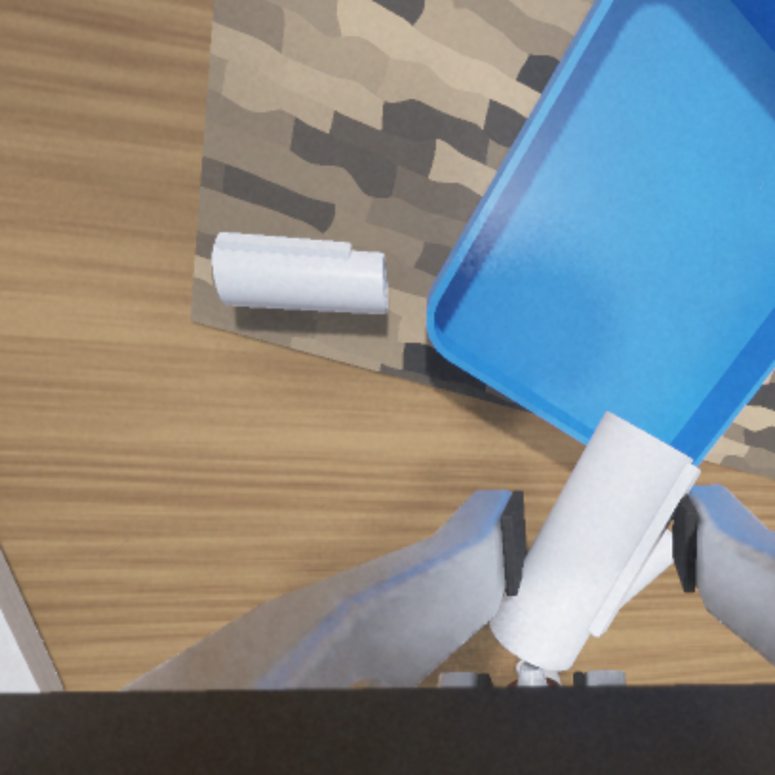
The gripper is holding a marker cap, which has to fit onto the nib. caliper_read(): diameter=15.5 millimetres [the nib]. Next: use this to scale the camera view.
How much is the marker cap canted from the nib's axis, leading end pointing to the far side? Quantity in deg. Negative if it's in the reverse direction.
-3

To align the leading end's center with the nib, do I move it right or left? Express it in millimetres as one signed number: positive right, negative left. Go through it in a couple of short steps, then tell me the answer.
Leading end at [530, 642], nib at [530, 665]
Gap along the axis ≈ 5.9 mm
Pushed straight on, it lands at [532, 665]
Its miss has a component of 1.7 px right
Scale that way ≈ 4.53 px/mm
Offset = 1.7 / 4.53 = 0.4 mm
Final answer: -0.4

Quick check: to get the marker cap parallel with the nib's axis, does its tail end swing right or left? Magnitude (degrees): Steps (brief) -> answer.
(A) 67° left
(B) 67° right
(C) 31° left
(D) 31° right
Leading end at [530, 642]
50 mm back along its center line: [646, 441]
If it were straight, that would be at [516, 412]
The difference has a component of 130.3 px right
At about 5.01 px/mm, that's 130.3 / 5.01 = 26.0 mm
Its tail end leans asin(26.0 / 50) = 31° that way, so its leading end points left
Final answer: C

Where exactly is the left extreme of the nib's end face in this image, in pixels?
[520, 666]

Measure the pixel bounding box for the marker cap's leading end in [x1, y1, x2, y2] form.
[489, 615, 571, 671]

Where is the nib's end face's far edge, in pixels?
[530, 660]
